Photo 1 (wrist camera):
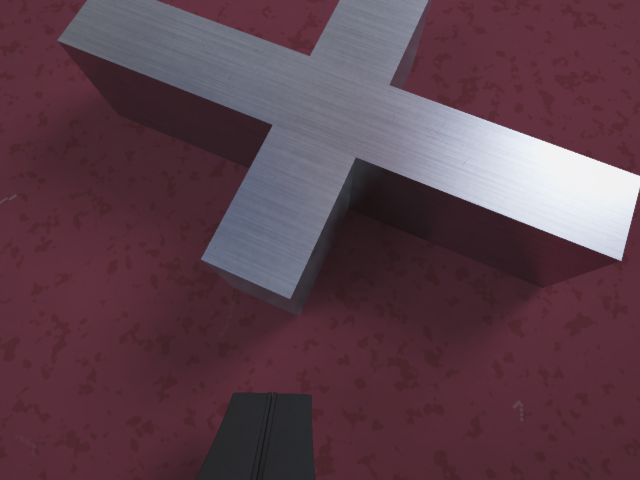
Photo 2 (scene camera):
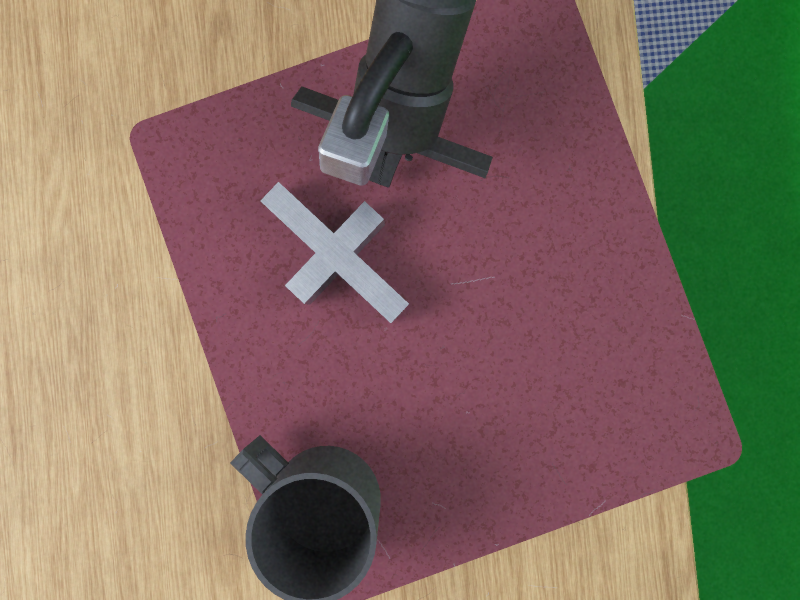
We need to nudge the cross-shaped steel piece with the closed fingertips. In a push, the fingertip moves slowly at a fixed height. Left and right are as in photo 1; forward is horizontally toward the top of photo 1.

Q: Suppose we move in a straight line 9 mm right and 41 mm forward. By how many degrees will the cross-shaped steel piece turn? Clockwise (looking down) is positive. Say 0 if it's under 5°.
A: 0

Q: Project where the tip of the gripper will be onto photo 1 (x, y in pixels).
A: [316, 207]

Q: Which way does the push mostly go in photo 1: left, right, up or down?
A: up

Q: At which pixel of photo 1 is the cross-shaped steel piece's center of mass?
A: [330, 140]
